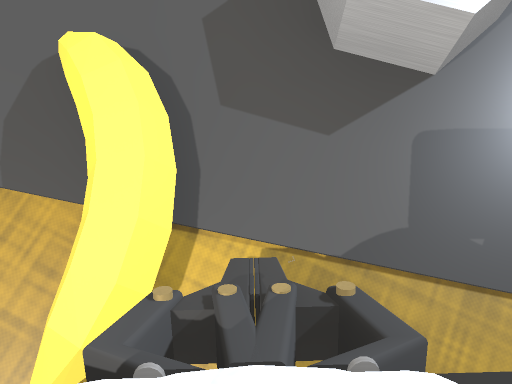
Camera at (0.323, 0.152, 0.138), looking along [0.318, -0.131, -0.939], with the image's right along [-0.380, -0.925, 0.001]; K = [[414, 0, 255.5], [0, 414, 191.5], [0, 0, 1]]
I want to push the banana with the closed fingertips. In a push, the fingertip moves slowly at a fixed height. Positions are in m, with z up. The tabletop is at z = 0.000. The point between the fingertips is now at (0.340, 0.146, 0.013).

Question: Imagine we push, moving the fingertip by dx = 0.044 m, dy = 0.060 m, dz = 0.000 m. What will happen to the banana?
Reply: It slides, and turns clockwise by about 45° (seen from above).
